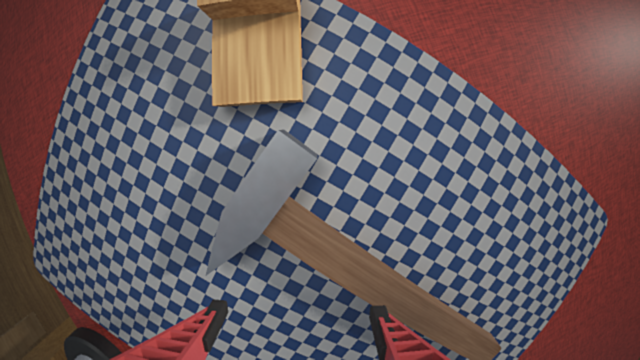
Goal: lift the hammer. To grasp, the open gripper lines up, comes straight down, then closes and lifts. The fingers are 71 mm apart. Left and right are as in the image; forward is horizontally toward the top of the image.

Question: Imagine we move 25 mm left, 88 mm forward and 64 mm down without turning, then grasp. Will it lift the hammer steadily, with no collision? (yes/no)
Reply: no

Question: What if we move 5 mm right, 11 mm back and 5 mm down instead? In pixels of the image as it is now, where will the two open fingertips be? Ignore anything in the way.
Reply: (242, 318) and (376, 322)

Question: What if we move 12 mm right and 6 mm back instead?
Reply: (252, 318) and (392, 320)

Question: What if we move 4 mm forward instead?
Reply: (227, 300) and (370, 305)

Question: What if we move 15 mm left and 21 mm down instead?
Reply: (213, 285) and (337, 291)
